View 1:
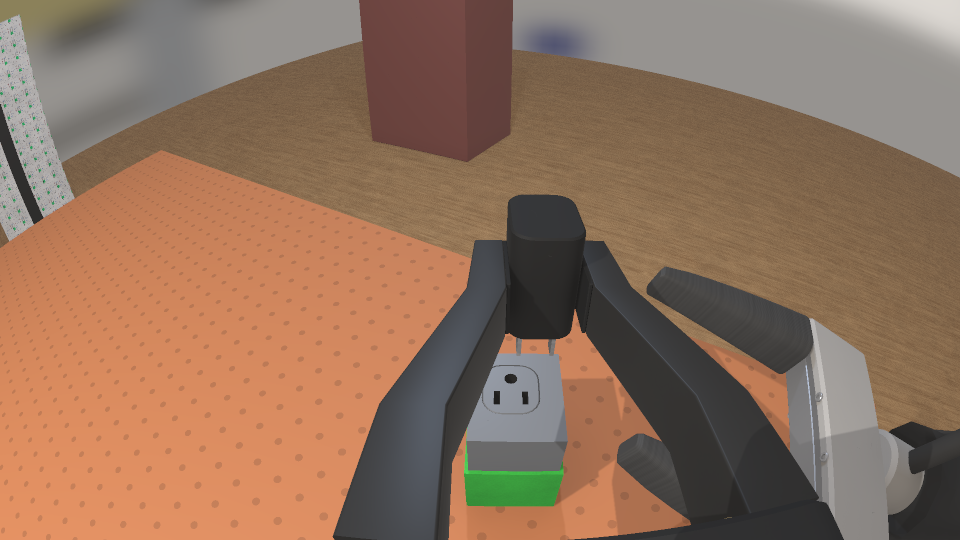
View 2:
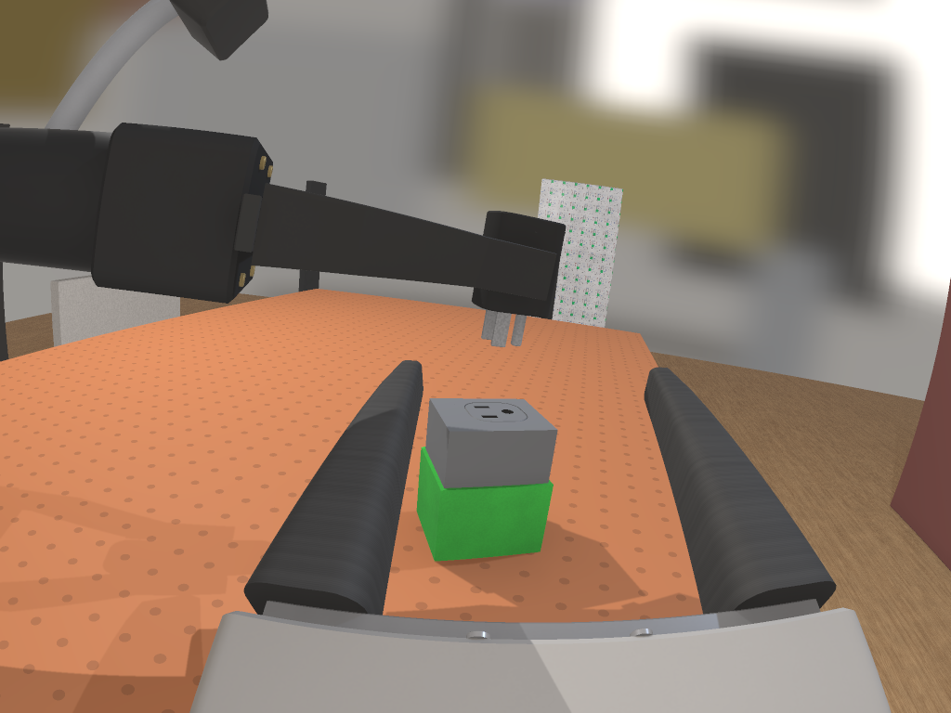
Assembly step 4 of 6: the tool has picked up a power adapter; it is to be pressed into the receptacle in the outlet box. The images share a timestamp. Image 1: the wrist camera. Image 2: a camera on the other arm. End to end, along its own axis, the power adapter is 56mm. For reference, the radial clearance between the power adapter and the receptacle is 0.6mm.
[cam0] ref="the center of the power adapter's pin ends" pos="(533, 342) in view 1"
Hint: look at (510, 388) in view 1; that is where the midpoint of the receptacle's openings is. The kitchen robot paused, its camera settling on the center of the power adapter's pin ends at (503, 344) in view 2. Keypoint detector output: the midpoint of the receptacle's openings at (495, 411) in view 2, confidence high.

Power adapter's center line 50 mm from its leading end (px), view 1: (544, 230)
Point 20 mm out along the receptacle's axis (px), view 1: (512, 359)
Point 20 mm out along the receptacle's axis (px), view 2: (500, 371)
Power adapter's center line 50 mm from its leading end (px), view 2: (524, 231)
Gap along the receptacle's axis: 34.5 mm
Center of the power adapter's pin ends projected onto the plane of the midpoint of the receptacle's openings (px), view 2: (494, 417)
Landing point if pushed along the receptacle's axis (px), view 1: (527, 394)
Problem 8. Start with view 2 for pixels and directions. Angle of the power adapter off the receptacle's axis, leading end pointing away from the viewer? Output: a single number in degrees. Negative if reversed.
-1
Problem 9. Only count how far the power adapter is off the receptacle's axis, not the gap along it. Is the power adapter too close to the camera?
Yes.
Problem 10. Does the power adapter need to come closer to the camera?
No.
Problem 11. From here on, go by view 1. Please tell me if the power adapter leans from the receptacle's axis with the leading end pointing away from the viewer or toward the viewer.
Toward
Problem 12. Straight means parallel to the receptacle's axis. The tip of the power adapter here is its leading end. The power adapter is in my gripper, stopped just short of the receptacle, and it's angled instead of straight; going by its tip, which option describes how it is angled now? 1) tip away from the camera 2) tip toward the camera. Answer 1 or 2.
2
